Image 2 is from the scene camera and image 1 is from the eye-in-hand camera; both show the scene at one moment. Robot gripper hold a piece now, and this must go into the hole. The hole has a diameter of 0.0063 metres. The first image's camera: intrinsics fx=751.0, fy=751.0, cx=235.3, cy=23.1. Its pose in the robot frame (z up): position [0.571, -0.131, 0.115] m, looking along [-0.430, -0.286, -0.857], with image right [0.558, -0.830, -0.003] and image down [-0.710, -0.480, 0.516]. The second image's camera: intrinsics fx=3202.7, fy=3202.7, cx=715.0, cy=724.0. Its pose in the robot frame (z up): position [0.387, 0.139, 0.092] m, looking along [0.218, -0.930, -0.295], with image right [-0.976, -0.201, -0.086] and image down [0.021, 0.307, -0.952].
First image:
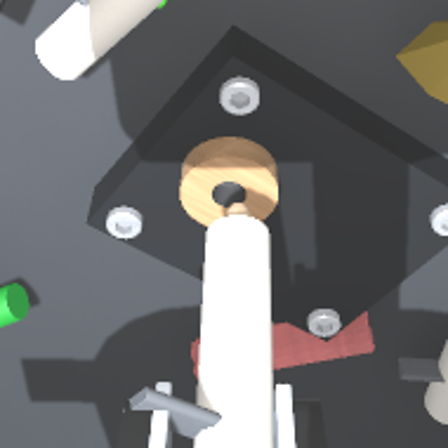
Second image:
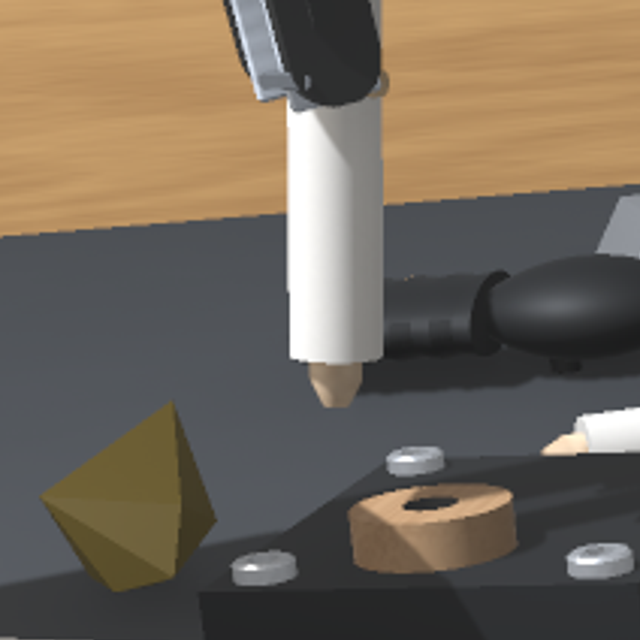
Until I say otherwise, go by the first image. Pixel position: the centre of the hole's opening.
(229, 194)
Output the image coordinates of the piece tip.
(238, 208)
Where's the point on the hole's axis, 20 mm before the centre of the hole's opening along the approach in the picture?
(227, 285)
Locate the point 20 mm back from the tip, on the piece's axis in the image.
(236, 324)
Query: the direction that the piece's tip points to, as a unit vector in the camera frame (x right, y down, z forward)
[0.02, -0.61, 0.79]
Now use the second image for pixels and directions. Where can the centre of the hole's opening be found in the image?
(430, 503)
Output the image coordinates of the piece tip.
(336, 405)
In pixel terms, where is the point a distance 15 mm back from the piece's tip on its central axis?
(335, 263)
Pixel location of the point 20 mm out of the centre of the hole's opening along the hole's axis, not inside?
(409, 320)
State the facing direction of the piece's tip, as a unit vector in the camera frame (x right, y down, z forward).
[-0.03, 0.96, 0.27]
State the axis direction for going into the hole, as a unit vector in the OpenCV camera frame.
[0.09, 0.95, 0.30]
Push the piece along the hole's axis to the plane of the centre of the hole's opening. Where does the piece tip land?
(350, 514)
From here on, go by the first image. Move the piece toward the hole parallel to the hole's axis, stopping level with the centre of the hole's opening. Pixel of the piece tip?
(238, 158)
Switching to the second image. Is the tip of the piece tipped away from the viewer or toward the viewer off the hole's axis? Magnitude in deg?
1° toward
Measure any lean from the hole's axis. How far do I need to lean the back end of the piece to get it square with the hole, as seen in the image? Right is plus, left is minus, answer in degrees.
-7°
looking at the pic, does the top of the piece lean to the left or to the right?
right
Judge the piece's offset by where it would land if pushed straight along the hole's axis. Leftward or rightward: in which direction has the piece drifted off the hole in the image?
Leftward
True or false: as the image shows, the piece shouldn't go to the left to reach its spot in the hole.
True
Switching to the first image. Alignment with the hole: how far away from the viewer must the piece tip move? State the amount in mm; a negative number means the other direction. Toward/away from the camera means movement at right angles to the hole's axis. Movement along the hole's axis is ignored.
8.6
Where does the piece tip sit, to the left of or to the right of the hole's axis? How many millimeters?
1.6 mm right
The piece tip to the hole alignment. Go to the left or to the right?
Left
